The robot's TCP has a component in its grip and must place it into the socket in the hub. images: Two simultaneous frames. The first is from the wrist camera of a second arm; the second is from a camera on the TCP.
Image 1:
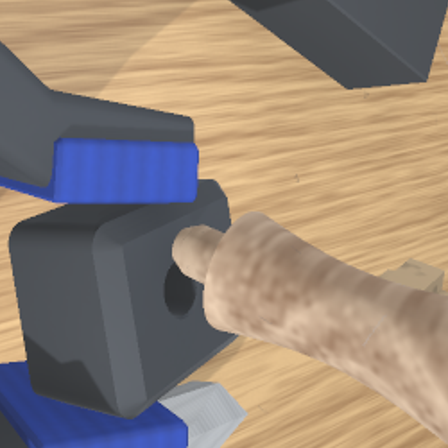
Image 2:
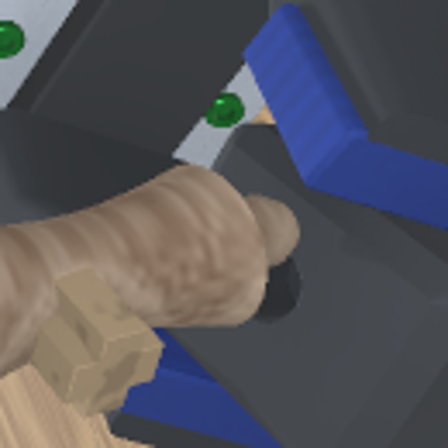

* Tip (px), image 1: (183, 244)
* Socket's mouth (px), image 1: (182, 288)
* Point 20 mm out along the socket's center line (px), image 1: (345, 304)
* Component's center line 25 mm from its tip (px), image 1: (397, 340)
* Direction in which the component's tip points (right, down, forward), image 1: [-0.76, -0.18, 0.63]
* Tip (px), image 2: (280, 225)
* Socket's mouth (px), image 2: (264, 281)
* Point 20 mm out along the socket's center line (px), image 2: (100, 280)
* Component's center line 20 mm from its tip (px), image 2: (78, 276)
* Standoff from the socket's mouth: 1.6 mm
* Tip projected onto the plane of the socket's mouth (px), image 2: (291, 226)
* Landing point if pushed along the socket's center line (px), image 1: (172, 244)
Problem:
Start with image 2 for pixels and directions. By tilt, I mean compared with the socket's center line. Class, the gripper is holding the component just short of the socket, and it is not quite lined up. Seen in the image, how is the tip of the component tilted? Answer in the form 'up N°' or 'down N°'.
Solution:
up 12°
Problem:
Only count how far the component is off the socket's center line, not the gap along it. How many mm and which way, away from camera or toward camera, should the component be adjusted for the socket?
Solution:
2.8 mm away from the camera.
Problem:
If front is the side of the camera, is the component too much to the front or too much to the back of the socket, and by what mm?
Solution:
Too much to the front, 2.8 mm.
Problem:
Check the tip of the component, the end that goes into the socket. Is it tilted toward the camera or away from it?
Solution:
Toward the camera
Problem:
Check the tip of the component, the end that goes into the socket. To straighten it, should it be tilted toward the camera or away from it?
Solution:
Away from it
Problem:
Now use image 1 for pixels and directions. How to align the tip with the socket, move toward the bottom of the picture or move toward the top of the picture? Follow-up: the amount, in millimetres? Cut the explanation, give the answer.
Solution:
Down, 4.8 mm
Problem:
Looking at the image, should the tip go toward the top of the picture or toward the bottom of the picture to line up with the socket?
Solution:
Down
